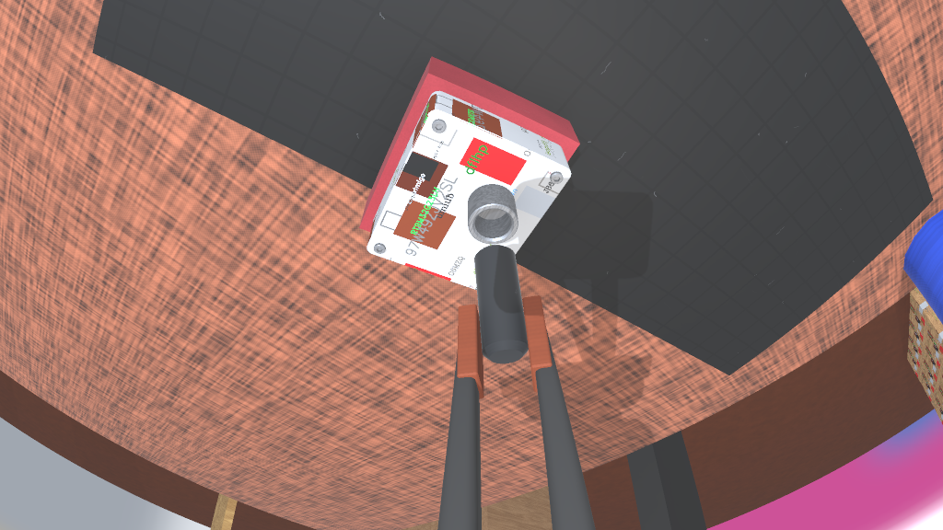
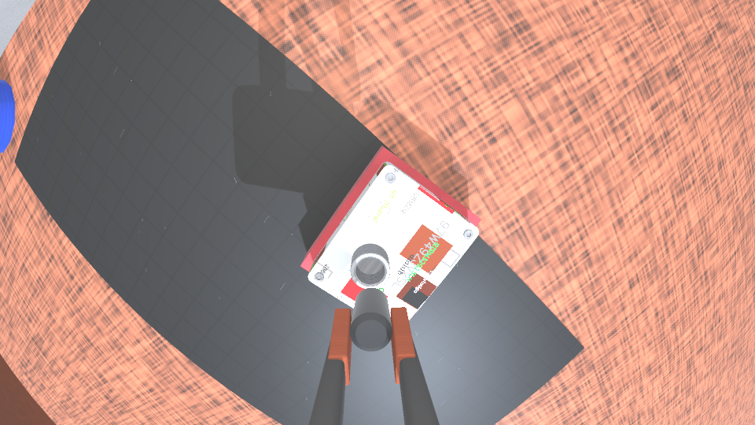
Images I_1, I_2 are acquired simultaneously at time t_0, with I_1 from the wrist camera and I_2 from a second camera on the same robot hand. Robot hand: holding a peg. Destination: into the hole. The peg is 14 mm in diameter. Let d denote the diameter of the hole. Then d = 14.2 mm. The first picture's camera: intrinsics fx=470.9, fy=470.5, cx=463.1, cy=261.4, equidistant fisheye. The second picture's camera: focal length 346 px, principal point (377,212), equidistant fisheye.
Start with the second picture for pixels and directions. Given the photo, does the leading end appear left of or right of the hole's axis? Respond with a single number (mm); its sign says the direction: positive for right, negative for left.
0

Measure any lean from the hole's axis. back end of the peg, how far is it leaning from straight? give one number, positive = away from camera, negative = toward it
-12°

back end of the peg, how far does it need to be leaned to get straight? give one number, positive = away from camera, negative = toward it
+12°

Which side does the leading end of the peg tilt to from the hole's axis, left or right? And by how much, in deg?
Right, 1°

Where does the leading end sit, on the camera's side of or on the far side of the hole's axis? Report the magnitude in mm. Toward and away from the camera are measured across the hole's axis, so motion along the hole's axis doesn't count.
Far side, 5 mm

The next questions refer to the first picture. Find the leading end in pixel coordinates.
(494,253)

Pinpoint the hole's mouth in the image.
(493,225)

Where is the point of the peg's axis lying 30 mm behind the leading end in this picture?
(503,331)

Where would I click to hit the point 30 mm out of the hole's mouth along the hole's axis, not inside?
(498,278)

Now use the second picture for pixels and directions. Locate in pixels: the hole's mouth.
(370,271)

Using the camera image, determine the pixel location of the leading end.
(371,302)

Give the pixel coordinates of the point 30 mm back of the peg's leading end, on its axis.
(371,325)

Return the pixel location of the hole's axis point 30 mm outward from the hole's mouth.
(371,300)

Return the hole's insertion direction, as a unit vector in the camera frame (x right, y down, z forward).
[-0.03, -0.23, 0.97]

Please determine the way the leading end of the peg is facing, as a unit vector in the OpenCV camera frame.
[-0.01, -0.02, 1.00]

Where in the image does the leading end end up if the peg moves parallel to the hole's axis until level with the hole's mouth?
(370,280)

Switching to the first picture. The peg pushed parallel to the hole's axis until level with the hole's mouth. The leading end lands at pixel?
(491,215)
